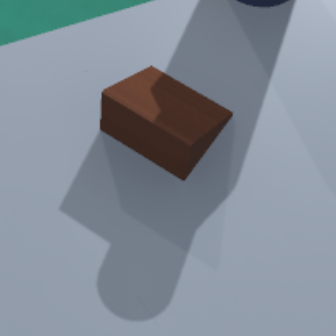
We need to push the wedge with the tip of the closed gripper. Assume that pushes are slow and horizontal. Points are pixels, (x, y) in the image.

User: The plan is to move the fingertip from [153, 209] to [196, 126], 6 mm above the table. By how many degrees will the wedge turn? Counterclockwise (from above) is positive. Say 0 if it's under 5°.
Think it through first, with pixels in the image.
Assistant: In the image, it goes mostly up.
The center of mass is at [161, 119]. Projected to the push's height, it's at [160, 125].
The push's line passes right of the center of mass.
Pushing up, right of the center of mass, turns it counterclockwise.
Answer: 53
